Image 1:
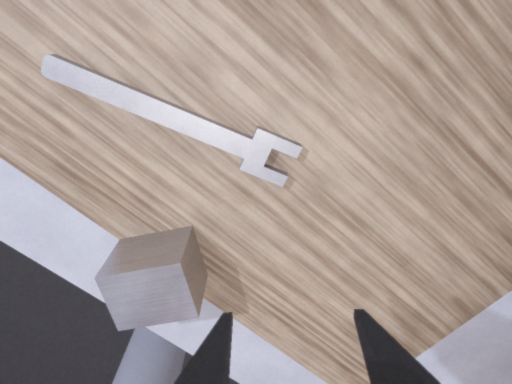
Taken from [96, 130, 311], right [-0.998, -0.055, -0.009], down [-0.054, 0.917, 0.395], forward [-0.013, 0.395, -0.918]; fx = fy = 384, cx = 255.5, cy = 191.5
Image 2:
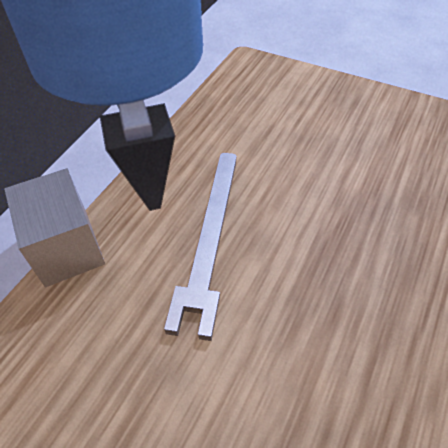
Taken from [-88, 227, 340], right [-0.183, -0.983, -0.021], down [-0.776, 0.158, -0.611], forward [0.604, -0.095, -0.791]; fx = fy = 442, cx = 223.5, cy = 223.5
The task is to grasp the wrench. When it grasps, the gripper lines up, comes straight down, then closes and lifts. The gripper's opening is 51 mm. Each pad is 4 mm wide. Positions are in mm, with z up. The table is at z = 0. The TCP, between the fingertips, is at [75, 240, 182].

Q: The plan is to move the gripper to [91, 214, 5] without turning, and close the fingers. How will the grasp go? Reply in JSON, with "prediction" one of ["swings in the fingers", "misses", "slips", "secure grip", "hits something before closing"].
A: {"prediction": "hits something before closing"}

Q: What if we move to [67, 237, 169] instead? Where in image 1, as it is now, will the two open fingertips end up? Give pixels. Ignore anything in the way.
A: [252, 291] and [365, 288]

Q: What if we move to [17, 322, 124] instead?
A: [324, 358] and [403, 356]

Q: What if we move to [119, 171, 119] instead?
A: [158, 115] and [259, 111]

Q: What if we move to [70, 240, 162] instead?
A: [246, 286] and [354, 283]

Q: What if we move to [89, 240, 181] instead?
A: [200, 311] and [319, 308]

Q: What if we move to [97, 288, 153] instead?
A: [194, 345] and [288, 343]

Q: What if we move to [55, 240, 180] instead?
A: [280, 313] and [400, 310]

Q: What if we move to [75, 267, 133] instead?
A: [238, 293] and [327, 290]
